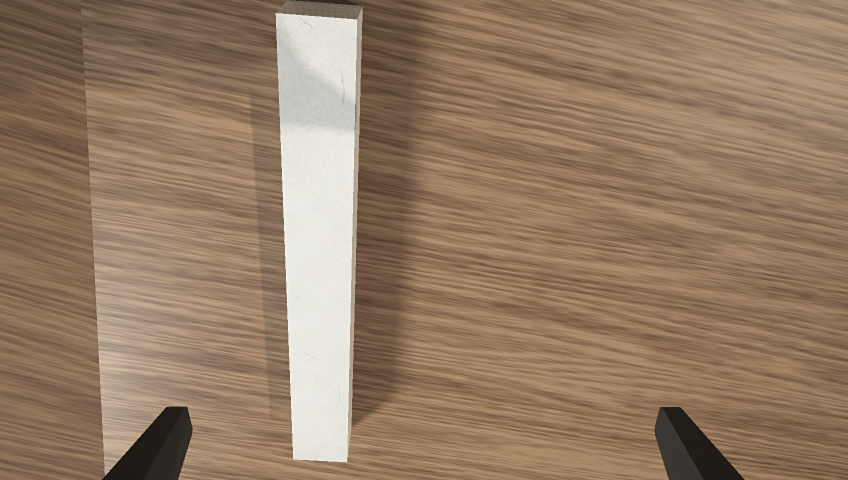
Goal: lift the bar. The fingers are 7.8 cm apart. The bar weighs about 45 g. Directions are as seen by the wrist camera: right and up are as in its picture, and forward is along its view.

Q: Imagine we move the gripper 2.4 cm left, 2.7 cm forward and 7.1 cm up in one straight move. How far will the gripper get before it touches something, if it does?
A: All the way
